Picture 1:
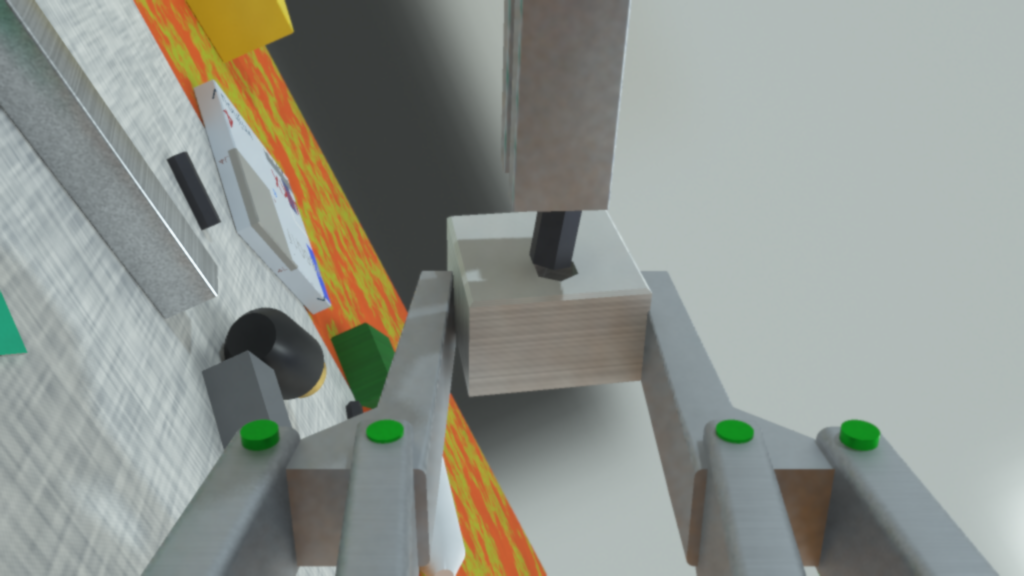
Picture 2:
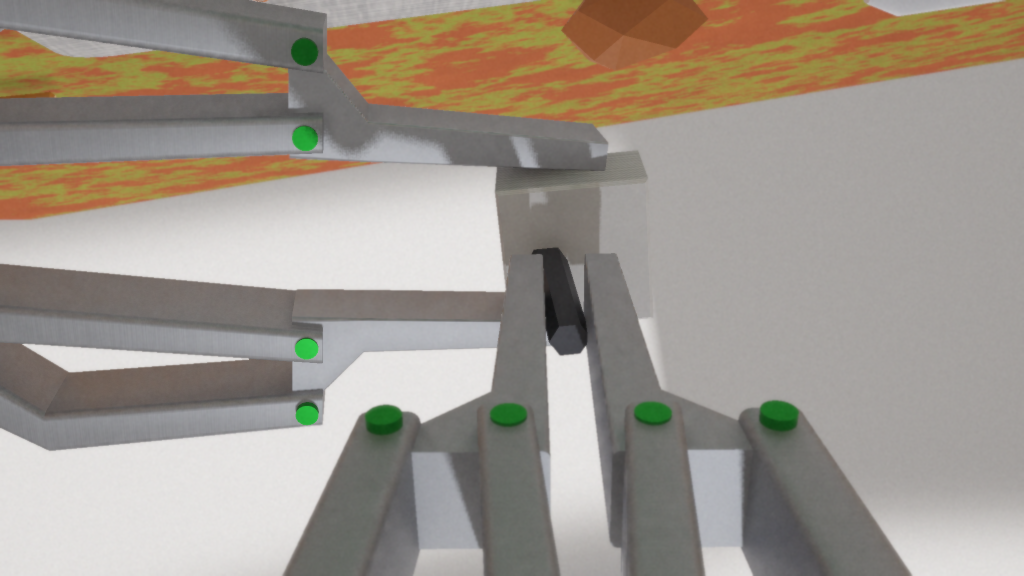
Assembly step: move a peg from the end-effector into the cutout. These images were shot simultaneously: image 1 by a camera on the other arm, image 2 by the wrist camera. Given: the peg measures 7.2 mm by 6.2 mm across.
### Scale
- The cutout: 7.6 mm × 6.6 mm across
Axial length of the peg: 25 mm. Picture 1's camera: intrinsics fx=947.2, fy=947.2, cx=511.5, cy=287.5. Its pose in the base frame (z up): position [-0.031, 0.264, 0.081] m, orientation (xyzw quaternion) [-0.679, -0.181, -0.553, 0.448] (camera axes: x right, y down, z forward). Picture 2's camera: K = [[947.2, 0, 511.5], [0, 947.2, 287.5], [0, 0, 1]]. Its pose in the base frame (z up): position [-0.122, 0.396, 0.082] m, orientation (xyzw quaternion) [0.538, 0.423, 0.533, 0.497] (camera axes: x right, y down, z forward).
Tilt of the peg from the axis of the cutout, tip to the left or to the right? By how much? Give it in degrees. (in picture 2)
7° left

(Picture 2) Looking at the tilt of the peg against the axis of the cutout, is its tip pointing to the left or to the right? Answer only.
left

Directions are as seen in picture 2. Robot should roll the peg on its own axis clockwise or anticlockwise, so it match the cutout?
anticlockwise

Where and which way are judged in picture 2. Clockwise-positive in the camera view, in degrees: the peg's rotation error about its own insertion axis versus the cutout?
3°

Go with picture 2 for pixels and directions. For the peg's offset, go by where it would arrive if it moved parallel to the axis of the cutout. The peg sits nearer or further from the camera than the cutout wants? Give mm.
Nearer, 1.0 mm.

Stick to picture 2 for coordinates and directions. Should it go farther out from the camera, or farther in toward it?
Farther out from the camera, 1.0 mm.

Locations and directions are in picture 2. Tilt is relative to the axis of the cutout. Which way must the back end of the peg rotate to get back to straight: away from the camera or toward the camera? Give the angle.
Toward the camera, 9°
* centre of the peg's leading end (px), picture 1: [549, 260]
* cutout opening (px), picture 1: [556, 268]
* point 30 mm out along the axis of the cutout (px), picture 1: [566, 92]
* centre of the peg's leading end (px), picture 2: [548, 262]
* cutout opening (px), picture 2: [545, 264]
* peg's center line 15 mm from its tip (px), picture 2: [561, 306]
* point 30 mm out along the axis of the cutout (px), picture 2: [548, 338]
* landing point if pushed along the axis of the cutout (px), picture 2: [548, 259]
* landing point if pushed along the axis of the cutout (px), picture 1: [549, 266]

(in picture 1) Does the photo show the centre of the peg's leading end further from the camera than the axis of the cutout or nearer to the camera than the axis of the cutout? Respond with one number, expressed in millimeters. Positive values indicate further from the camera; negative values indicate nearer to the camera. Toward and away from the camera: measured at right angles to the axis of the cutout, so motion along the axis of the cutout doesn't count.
+0.5
